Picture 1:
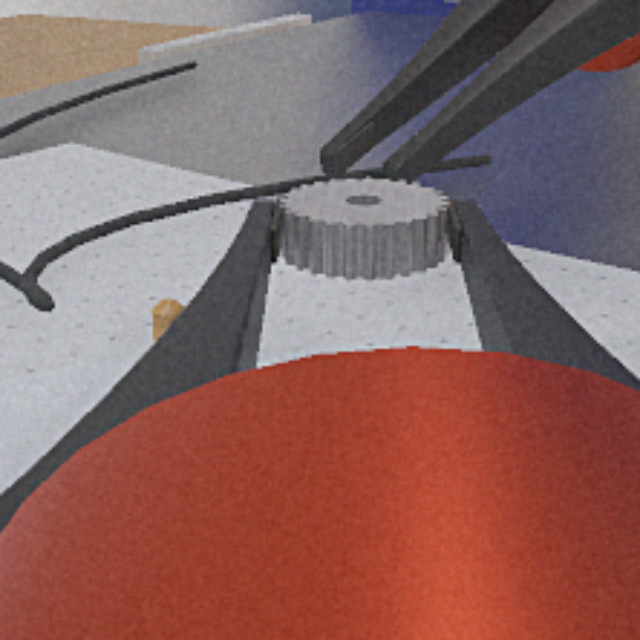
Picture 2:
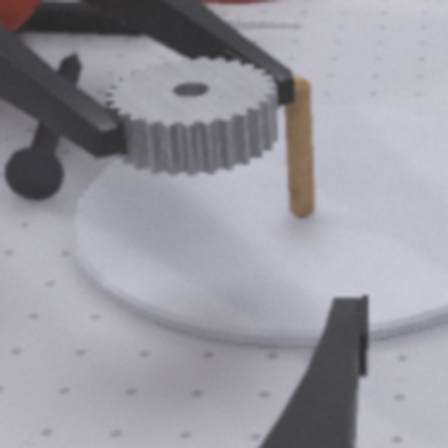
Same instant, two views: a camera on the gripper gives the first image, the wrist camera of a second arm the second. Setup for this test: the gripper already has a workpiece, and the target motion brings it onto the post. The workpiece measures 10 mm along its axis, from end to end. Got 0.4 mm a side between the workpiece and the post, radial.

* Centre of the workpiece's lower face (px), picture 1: (363, 251)
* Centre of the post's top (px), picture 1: (168, 301)
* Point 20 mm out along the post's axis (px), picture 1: (162, 185)
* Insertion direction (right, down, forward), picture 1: [0.00, 0.98, 0.20]
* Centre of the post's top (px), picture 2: (296, 78)
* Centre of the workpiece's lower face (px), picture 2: (195, 138)
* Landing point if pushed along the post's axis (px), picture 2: (196, 152)
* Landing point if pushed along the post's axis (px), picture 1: (363, 266)

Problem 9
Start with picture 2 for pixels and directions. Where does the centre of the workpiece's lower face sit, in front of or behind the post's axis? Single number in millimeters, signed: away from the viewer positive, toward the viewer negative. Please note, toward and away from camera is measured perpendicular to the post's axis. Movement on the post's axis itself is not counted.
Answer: -31.3

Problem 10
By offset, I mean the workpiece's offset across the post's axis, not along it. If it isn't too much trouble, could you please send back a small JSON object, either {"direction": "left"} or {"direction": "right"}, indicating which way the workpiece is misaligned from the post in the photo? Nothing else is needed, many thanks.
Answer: {"direction": "left"}

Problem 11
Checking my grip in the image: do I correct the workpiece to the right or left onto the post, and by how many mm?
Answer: Right, 19.8 mm

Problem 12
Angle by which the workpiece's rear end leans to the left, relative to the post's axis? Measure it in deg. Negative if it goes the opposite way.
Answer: -0.1

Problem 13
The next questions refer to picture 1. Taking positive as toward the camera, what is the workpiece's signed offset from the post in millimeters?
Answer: -15.5 mm
